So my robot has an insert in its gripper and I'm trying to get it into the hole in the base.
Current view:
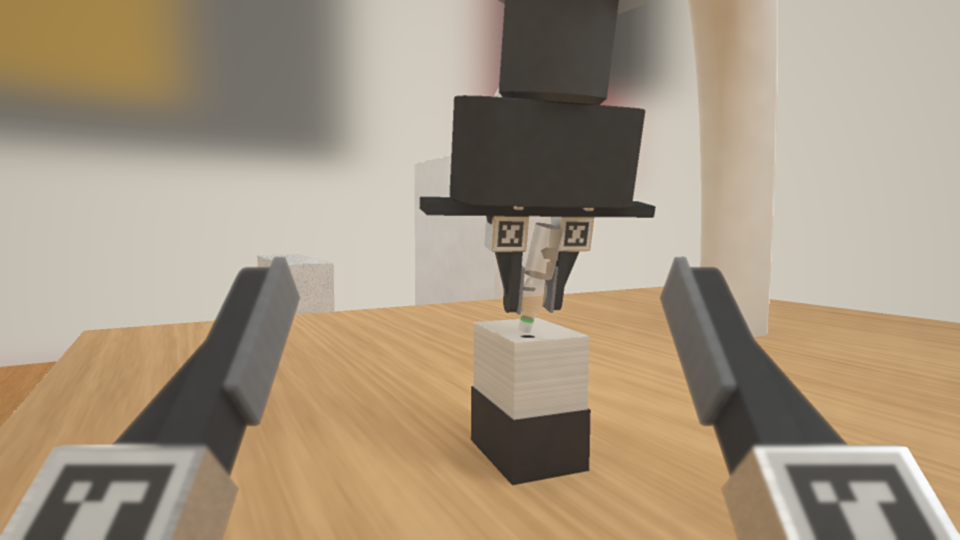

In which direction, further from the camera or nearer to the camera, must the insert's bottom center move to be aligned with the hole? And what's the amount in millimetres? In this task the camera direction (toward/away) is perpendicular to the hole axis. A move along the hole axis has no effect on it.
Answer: Unclear from this view: probably between 11.0 mm nearer and 1.0 mm nearer. I'd look again from closer, or from another side.
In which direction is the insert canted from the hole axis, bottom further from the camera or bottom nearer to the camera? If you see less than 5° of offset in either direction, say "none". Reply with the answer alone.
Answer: further
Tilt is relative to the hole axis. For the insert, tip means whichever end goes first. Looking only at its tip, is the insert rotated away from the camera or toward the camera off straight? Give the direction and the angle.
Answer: Away from the camera, 9°
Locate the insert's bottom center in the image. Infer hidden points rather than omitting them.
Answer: (524, 330)
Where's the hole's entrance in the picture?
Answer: (527, 336)
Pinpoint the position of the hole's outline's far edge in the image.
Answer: (527, 335)
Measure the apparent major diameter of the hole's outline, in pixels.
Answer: 15 px
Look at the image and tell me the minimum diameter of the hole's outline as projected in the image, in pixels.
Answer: 3 px
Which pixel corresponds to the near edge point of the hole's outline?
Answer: (527, 338)
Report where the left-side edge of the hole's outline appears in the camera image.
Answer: (520, 336)
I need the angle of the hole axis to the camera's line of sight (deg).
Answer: 78°
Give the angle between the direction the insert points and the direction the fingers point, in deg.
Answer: 8°
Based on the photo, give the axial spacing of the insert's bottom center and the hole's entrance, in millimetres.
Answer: 2.4 mm
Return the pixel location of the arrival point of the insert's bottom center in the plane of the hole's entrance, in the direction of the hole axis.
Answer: (524, 334)
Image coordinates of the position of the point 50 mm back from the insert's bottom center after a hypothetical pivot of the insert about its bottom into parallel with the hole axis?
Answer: (525, 228)
